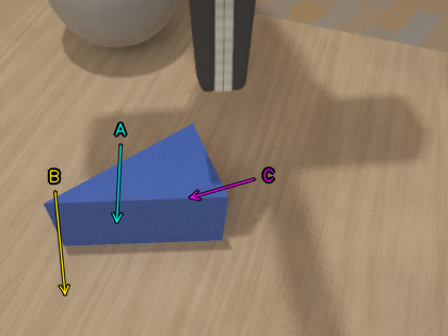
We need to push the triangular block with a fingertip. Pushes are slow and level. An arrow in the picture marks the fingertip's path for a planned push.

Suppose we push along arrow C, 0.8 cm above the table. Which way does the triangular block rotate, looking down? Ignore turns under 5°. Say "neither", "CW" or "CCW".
neither
